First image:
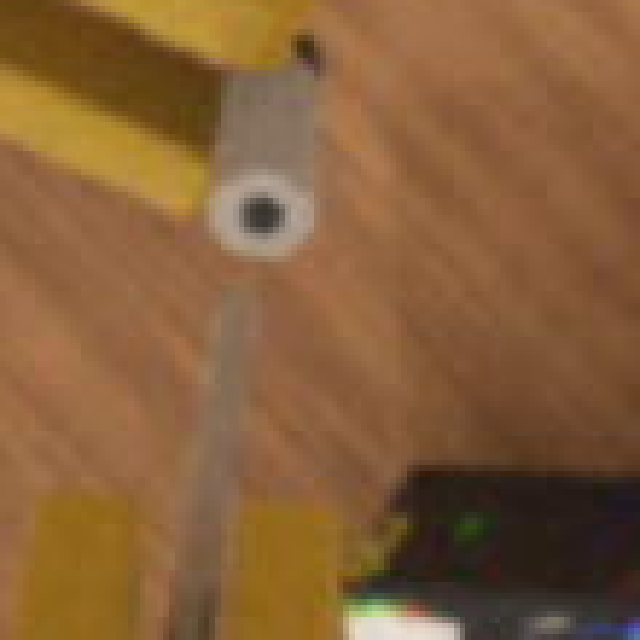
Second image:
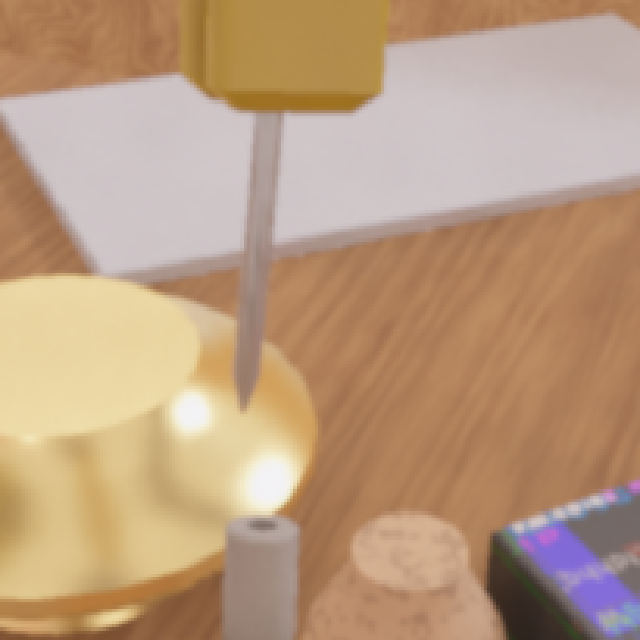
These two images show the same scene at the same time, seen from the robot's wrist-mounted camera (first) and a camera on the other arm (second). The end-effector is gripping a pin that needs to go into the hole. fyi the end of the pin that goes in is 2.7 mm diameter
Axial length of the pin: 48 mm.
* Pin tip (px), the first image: [242, 274]
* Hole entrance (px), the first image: [261, 215]
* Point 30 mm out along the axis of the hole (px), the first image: [239, 477]
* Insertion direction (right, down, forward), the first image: [0.00, -0.44, 0.90]
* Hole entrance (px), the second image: [262, 525]
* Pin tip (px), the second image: [242, 414]
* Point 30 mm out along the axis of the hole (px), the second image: [272, 223]
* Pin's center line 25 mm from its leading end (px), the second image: [266, 152]
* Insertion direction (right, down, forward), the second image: [-0.05, 0.96, 0.26]
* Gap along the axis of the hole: 11.8 mm
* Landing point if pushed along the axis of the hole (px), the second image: [238, 530]
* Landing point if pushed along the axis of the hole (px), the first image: [250, 181]
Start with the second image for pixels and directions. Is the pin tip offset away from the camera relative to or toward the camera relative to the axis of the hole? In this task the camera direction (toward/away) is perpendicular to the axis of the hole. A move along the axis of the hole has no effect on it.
Toward
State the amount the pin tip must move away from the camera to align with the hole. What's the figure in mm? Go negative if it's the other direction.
1.5
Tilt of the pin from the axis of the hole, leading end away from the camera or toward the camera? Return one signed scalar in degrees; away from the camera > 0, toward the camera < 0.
1.1
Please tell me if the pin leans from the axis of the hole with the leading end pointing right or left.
Left
